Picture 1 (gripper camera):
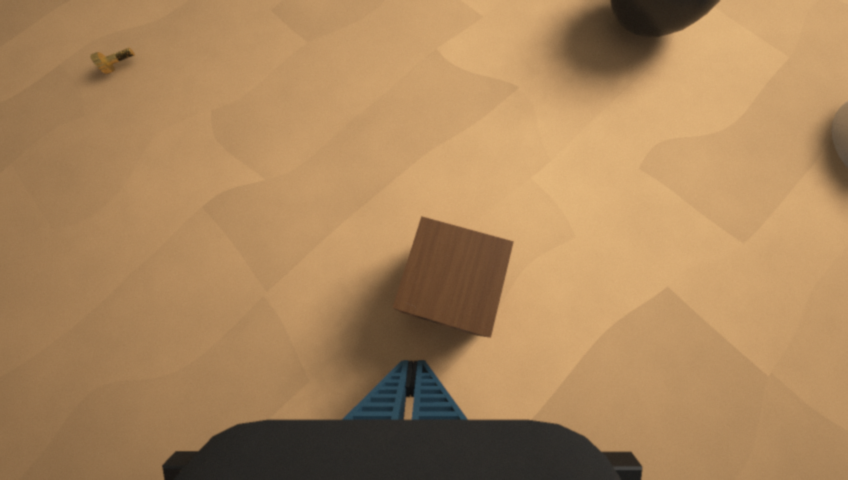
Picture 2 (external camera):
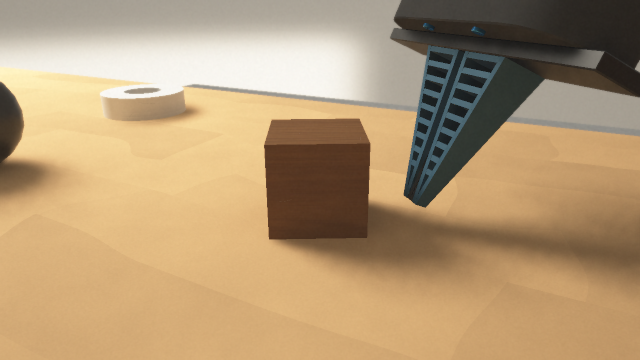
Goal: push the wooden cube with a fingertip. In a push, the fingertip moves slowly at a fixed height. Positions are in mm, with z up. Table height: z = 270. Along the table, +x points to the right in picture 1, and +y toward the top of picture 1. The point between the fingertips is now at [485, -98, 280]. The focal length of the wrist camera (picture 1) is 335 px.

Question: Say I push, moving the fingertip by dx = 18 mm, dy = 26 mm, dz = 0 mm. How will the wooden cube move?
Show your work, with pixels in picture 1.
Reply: The push goes from [413, 365] to [450, 309].
In picture 1, it goes mostly up.
The center of mass is at [451, 280].
The push's line passes right of the center of mass.
Pushing up, right of the center of mass, turns it counterclockwise.
Answer: It slides, and turns counterclockwise by about 15° (seen from above).
